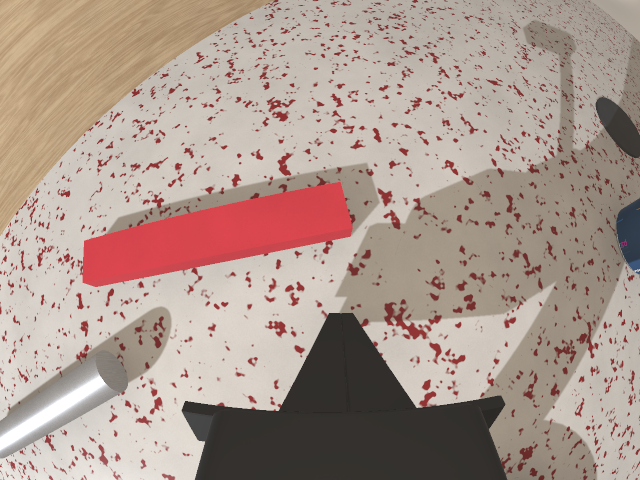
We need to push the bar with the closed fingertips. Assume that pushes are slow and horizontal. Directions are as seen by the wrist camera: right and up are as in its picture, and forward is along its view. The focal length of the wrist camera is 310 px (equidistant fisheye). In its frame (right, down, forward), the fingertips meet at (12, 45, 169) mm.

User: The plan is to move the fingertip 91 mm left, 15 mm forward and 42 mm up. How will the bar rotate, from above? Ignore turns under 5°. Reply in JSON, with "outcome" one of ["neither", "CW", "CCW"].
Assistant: {"outcome": "neither"}
